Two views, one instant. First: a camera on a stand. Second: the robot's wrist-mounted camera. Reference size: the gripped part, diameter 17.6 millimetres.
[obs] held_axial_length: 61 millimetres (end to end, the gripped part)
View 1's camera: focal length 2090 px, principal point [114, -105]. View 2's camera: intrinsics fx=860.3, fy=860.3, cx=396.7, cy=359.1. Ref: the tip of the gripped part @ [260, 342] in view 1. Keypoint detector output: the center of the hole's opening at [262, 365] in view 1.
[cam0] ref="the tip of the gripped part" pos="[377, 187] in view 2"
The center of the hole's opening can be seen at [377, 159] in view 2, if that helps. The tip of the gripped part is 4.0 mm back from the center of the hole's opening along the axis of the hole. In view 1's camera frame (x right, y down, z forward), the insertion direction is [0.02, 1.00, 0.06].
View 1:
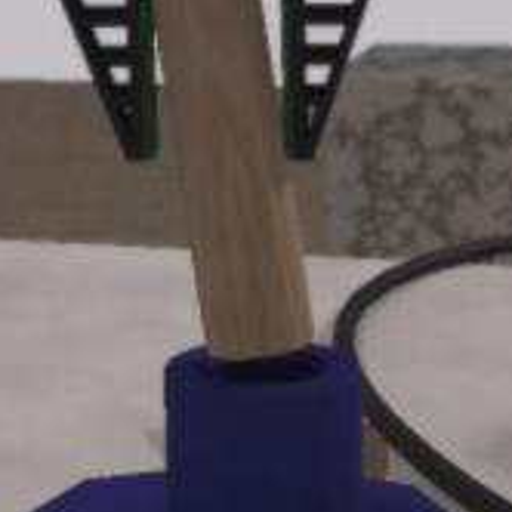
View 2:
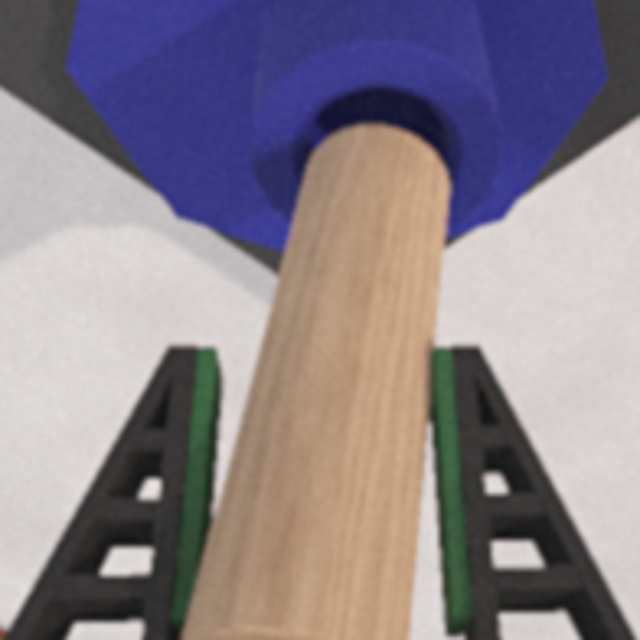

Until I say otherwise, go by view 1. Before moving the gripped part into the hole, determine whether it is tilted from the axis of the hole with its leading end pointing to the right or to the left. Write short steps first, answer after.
Leading end at [260, 342]
50 mm back along its center line: [211, 32]
If it were straight, that would be at [255, 30]
The difference has a component of 43.9 px to the left
At about 6.34 px/mm, that's 43.9 / 6.34 = 6.9 mm
Its rear end leans asin(6.9 / 50) = 8° that way, so its leading end points to the right
Final answer: right
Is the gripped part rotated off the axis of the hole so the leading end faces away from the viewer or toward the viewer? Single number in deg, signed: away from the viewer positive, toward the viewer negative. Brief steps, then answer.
If it were straight, the gripped part would be seen about 74° from end-on
It's seen about 76° from end-on
Its rear end leans 76 - 74 = 2° away from the viewer, so its leading end points toward the viewer
Final answer: -2
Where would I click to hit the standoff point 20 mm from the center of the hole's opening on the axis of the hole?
[259, 241]
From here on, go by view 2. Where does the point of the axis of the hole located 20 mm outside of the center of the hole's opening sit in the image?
[382, 271]
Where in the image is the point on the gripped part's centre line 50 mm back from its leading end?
[313, 553]
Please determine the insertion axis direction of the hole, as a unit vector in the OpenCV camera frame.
[-0.05, -0.77, 0.64]
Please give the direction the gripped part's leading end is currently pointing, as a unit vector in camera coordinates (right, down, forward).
[0.09, -0.75, 0.65]
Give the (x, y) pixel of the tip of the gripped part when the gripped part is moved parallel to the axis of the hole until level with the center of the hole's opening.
[376, 167]
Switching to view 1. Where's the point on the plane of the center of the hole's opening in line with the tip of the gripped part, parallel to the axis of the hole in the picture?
[261, 367]
